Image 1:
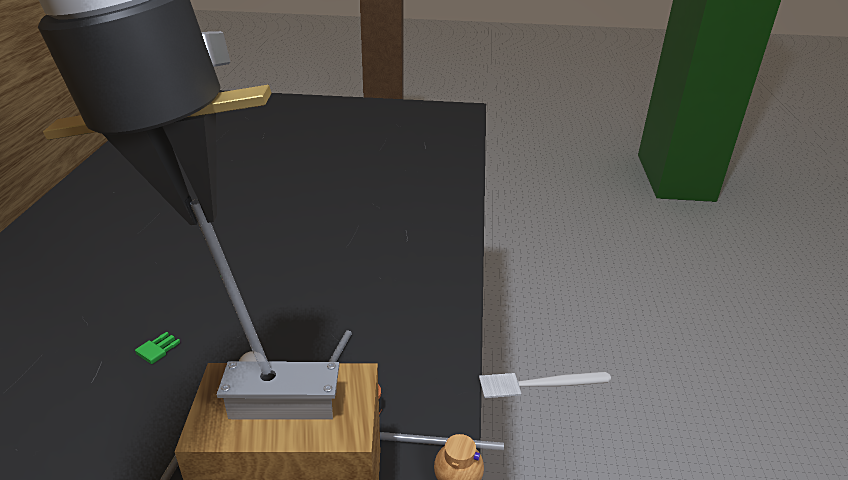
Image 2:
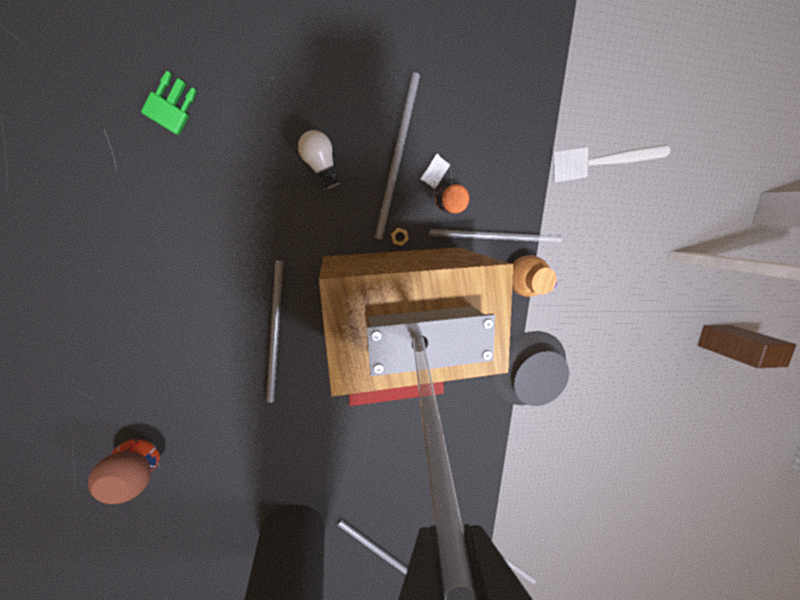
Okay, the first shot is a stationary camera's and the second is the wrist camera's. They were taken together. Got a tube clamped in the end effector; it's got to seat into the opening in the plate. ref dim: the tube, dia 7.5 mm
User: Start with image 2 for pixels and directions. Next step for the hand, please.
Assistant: Tilt the tube's tail end 10 degrees right, pivoting on its tip. Shift the tube 1.7 mm right and 3.1 mm toward the bottom of the picture. Then push it straight in.
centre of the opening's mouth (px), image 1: (268, 375)
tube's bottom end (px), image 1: (266, 371)
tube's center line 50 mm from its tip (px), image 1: (246, 323)
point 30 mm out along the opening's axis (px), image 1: (263, 347)
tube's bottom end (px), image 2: (418, 340)
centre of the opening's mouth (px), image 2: (420, 343)
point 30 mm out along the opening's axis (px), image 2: (432, 362)
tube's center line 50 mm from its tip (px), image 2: (423, 376)
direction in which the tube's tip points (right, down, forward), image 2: [-0.01, -0.26, 0.97]
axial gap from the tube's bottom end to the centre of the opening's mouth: 1.5 mm
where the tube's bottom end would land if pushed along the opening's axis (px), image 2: (417, 339)
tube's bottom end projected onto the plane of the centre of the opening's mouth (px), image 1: (266, 372)
